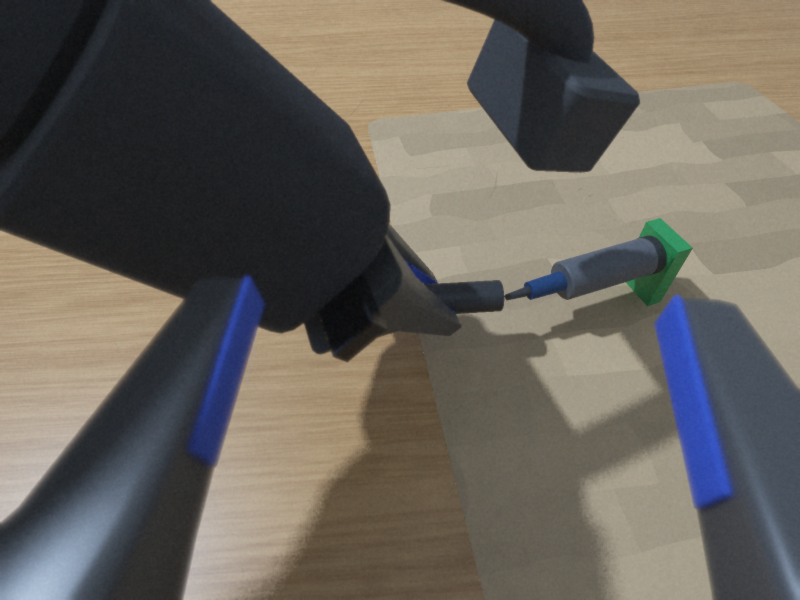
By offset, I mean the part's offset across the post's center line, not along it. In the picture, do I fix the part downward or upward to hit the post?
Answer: Fix it downward in the picture.
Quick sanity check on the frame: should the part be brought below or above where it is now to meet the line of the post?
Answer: Below
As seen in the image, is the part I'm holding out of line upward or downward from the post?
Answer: upward
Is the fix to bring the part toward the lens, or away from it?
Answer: Away from the lens, 3.0 mm.
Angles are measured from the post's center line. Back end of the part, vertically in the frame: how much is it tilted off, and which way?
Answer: 13°, up
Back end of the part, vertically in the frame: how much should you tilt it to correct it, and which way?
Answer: 13°, down
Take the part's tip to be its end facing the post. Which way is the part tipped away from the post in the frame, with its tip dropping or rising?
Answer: dropping
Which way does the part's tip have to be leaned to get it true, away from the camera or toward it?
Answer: Away
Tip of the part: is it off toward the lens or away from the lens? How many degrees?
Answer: Toward the lens, 9°
